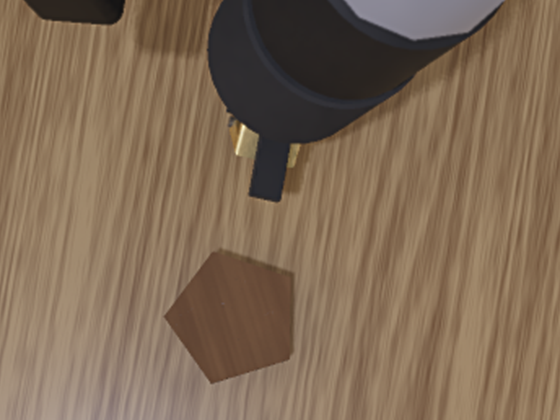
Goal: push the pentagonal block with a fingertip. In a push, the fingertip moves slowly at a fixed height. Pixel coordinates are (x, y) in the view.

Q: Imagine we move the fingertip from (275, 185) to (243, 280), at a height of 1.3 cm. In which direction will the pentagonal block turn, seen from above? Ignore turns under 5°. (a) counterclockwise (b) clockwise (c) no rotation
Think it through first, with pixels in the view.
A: In the view, it goes mostly down.
The center of mass is at (233, 319).
The push's line passes through the center of mass.
Pushing down, through the center of mass, slides it with almost no turn.
Answer: c
